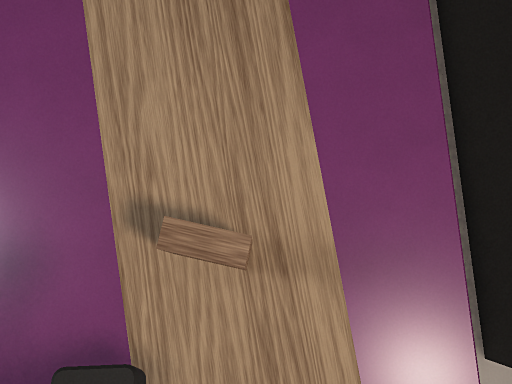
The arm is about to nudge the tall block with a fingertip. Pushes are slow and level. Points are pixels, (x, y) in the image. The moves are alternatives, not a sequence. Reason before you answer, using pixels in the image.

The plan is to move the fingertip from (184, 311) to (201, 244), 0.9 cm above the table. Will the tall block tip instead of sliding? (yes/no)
Center of mass: (209, 245)
The push is 0.9 cm up, and the edge of the base is 1.4 cm past the center of mass.
Tipping takes table friction over about 1.6, and most tables have less.
Answer: no

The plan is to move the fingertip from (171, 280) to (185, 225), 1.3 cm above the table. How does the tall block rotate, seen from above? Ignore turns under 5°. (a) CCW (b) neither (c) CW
Center of mass: (209, 245)
Looking along the push, its line passes 2.9 cm left of the center of mass.
Pushing on the left turns it clockwise.
Answer: c
